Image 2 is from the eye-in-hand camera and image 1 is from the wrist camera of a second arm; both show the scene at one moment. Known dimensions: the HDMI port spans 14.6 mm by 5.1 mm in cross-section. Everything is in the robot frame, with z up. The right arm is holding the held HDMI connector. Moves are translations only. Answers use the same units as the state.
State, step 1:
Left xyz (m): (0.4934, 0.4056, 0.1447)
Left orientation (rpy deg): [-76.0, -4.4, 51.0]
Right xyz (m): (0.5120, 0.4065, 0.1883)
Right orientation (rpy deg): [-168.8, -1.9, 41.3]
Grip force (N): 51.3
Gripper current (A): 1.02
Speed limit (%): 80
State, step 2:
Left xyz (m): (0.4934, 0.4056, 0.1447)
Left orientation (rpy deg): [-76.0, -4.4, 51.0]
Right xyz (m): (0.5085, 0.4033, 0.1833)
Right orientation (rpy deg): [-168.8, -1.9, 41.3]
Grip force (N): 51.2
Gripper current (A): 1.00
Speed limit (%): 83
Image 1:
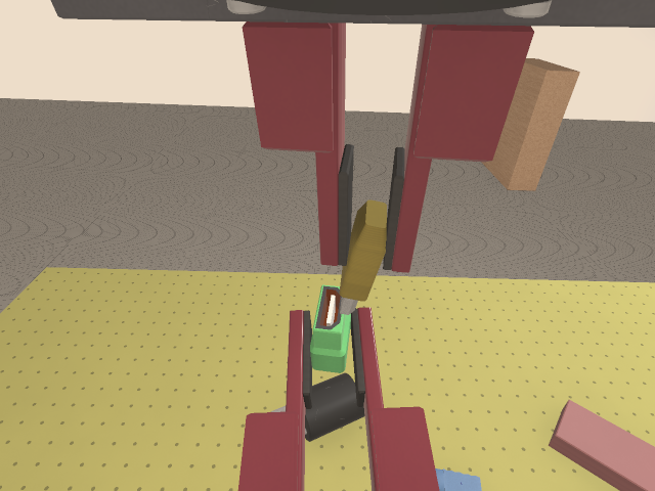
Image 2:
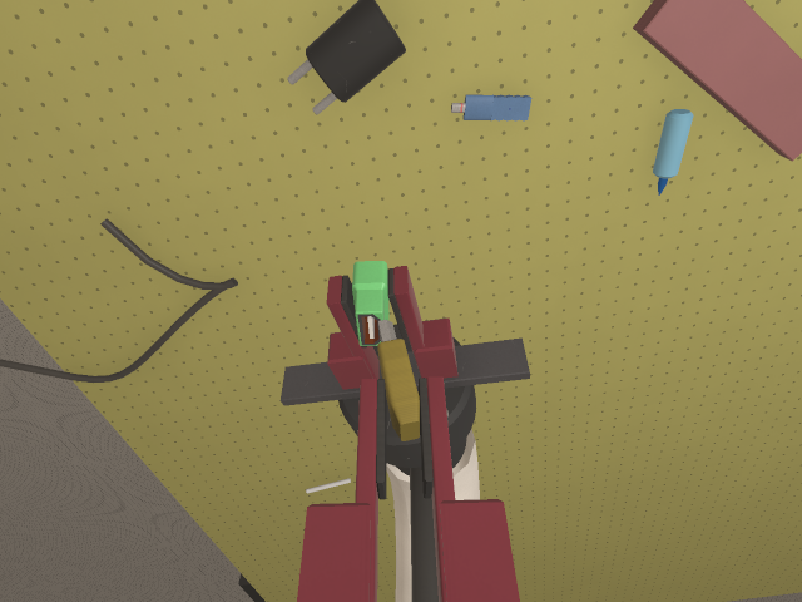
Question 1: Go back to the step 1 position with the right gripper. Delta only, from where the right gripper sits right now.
(0.0035, 0.0032, 0.0050)
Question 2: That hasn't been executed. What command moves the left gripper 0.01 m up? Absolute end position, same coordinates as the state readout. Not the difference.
(0.4934, 0.4056, 0.1547)
